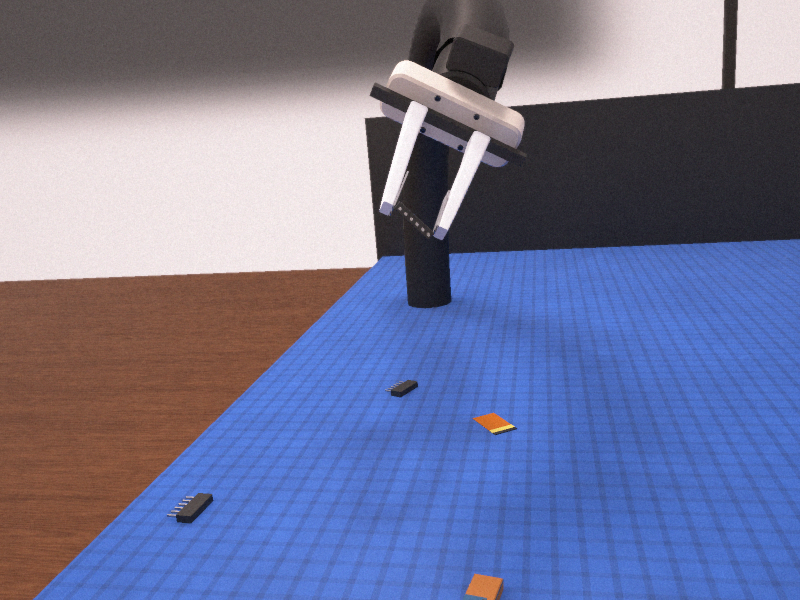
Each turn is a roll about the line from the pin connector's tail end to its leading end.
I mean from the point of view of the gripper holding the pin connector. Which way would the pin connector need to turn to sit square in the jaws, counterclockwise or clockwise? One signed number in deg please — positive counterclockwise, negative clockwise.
-18.0
